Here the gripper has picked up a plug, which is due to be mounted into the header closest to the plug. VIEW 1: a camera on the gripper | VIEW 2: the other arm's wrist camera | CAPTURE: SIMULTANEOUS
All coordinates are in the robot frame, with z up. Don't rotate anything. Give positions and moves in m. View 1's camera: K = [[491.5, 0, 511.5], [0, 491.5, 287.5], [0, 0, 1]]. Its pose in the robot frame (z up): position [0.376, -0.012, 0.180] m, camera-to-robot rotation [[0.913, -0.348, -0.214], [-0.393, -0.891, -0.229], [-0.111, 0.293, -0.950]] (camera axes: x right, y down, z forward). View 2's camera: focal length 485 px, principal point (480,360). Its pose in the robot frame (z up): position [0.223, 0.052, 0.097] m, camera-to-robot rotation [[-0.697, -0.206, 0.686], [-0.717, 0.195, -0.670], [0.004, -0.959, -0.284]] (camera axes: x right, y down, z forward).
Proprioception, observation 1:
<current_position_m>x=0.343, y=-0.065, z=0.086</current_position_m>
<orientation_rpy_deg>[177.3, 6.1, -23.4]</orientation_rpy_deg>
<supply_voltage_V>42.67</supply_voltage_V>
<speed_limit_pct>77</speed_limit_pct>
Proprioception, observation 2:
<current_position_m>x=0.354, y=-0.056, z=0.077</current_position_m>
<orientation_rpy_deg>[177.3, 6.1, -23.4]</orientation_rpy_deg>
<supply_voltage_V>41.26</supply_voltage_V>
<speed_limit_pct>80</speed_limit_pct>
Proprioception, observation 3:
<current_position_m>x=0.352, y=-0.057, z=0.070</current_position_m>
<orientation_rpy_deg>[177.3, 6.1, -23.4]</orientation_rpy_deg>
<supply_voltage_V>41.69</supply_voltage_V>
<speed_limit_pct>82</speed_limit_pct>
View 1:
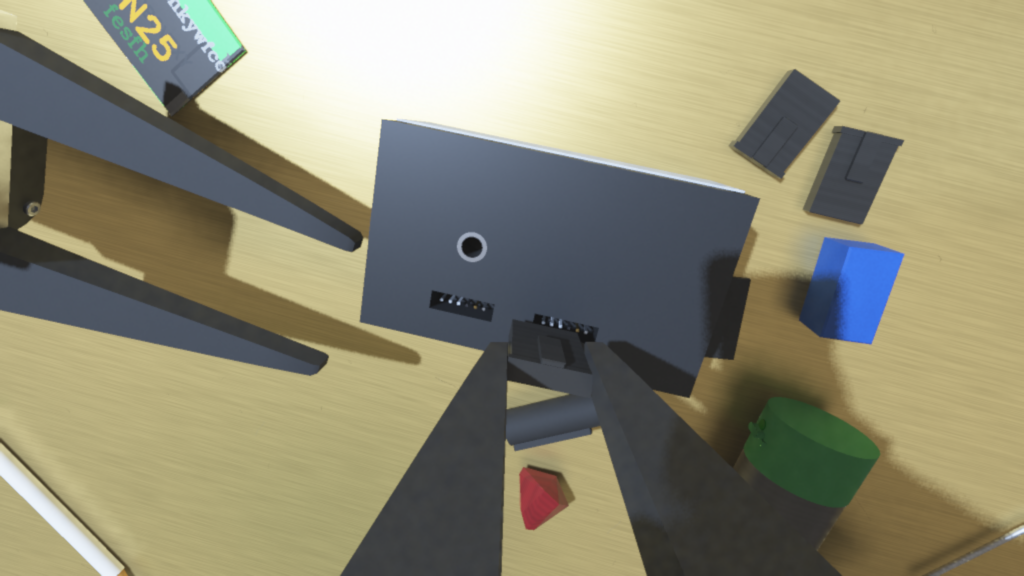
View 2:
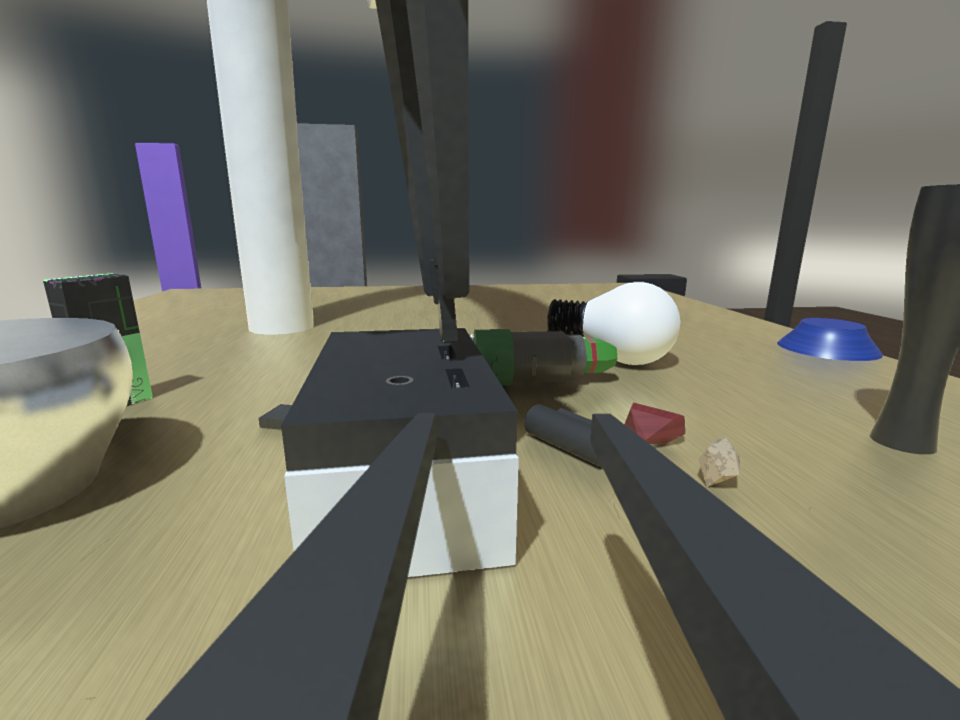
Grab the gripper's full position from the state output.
x=0.352, y=-0.057, z=0.070
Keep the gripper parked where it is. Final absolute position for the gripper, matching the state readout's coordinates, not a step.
x=0.352, y=-0.057, z=0.070
